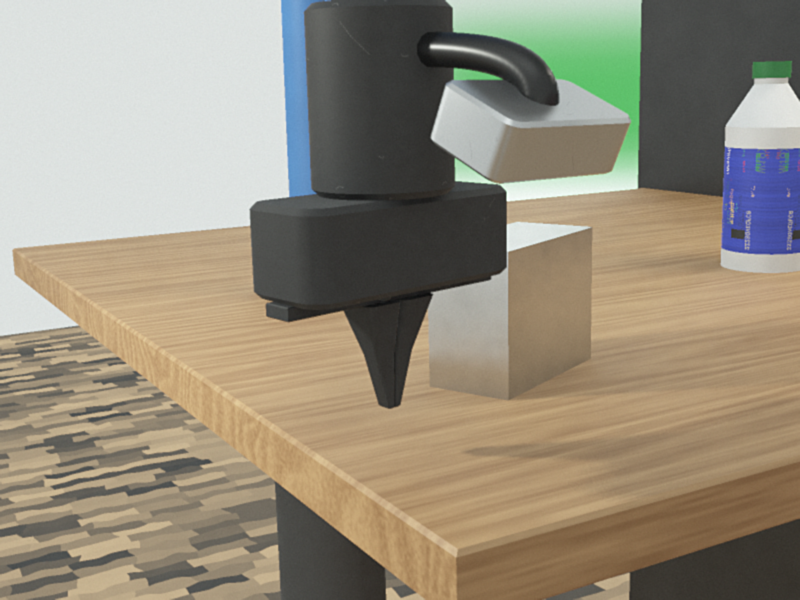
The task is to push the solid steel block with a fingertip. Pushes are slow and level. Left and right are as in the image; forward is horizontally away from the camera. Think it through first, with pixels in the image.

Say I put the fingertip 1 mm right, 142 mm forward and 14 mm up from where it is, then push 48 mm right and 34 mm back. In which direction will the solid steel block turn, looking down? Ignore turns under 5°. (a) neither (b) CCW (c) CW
Center of mass: (513, 304)
Path: (393, 307) to (480, 318)
Looking along the push, its line passes 28 mm right of the center of mass.
Pushing on the right turns it counterclockwise.
Answer: b
